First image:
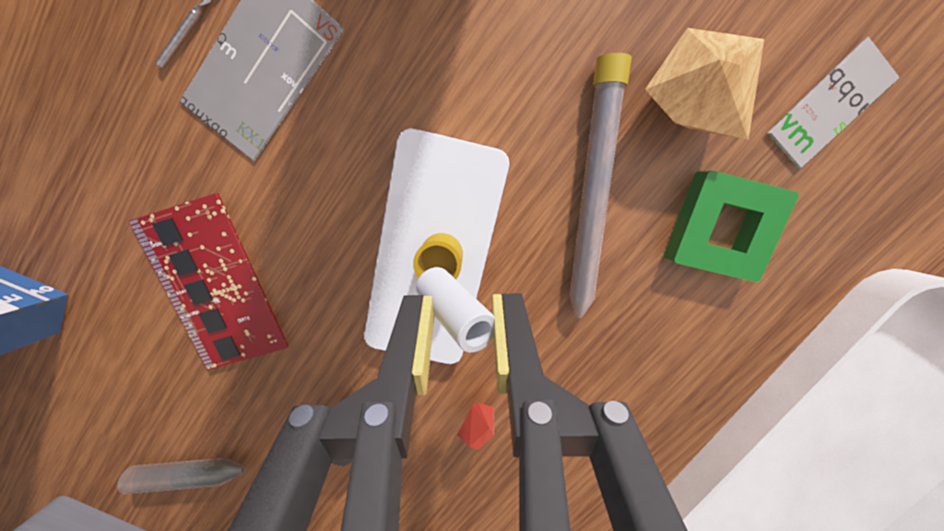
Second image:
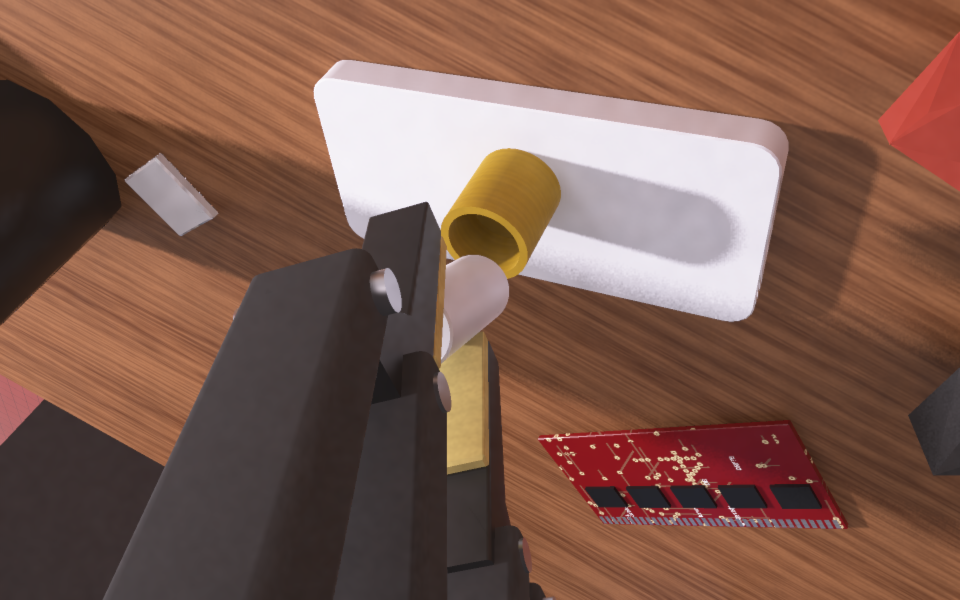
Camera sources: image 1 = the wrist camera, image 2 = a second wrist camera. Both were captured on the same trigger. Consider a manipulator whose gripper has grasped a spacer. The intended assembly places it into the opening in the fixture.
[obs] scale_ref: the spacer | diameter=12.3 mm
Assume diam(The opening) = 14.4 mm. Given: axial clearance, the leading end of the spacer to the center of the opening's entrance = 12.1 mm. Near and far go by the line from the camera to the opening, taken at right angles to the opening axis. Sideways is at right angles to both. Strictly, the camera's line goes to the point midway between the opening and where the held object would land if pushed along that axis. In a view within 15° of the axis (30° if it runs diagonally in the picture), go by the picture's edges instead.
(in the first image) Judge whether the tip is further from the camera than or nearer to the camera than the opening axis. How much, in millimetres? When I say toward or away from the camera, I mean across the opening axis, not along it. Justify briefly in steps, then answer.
The first image: tip at [433, 284], opening at [437, 264]
The second image: tip at [475, 289], opening at [483, 244]
Let g be the gap along the axis, d the offset away from the first image's camera, and s the offset to the right in the first image
s ≈ 1.4 mm
In the first image it looks 6.5 mm out along the axis: 0.26 g + 0.96 d - 0.02 s = 6.5
In the second image it looks 7.5 mm out along the axis: 0.75 g - 0.21 d - 0.63 s = 7.5
Solving: g = 12.2 mm, d = 3.5 mm
Answer: further, 3.5 mm
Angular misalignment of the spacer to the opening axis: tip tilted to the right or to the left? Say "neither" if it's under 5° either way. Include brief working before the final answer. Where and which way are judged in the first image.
Tip at [433, 284]
20 mm back along its center line: [462, 315]
If it were straight, that would be at [425, 306]
The difference has a component of 38.2 px to the right
At about 3.55 px/mm, that's 38.2 / 3.55 = 10.8 mm
Its back end leans asin(10.8 / 20) = 33° that way, so its tip points to the left
Answer: left
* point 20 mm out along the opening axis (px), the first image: [430, 280]
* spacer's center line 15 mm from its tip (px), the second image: [446, 308]
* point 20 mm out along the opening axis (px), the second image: [438, 318]
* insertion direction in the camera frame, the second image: [0.39, -0.68, 0.62]
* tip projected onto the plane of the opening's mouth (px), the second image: [501, 245]
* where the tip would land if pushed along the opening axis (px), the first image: [437, 274]
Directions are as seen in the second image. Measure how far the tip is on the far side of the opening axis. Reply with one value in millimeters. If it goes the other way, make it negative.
-2.4
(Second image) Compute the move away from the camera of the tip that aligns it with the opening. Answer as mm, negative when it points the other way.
2.4
